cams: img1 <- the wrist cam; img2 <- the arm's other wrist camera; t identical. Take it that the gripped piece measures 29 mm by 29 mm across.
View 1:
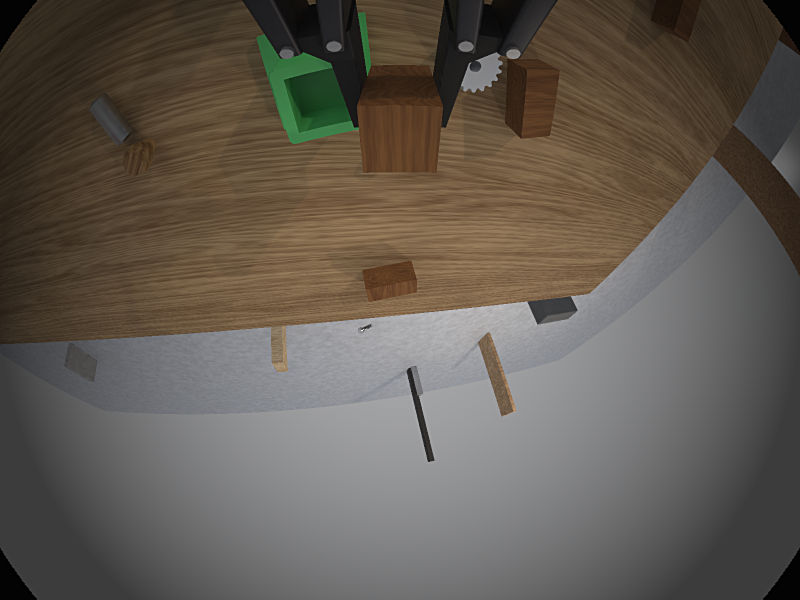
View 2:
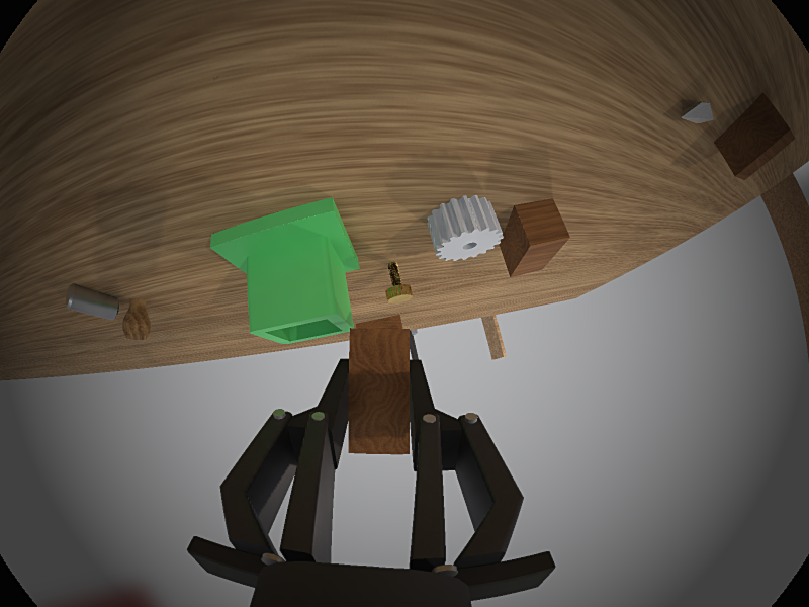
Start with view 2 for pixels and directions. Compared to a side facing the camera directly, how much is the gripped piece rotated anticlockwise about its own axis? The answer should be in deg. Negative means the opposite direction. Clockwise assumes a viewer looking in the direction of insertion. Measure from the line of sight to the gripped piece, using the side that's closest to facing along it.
3
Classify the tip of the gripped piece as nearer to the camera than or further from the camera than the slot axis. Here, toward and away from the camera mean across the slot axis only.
nearer
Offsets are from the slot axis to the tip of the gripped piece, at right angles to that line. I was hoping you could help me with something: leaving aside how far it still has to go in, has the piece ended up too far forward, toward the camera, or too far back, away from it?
forward
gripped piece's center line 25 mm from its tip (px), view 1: (400, 105)
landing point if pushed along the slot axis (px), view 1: (396, 84)
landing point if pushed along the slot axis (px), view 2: (377, 316)
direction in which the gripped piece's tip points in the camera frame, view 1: [0.00, -0.86, 0.50]
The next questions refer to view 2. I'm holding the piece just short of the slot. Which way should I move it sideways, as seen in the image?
Left.
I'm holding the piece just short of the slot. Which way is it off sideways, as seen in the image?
Right.
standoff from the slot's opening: 9.4 mm
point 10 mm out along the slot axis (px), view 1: (322, 105)
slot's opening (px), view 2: (306, 331)
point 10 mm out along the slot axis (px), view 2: (308, 349)
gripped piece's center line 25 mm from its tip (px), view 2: (380, 380)
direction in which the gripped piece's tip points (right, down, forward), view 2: [0.00, -0.97, 0.26]
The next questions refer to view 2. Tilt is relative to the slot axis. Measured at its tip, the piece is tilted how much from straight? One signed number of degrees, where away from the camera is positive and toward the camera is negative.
-2°
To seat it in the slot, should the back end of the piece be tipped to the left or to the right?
right
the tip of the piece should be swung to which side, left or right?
left
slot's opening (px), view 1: (322, 99)
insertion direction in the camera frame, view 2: [-0.21, -0.95, 0.25]
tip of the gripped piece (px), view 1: (400, 89)
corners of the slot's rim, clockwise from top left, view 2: (264, 332), (326, 319), (342, 330), (290, 341)
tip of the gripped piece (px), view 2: (380, 333)
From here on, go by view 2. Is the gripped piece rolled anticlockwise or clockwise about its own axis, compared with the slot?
clockwise
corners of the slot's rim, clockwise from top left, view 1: (283, 79), (349, 64), (357, 119), (299, 132)
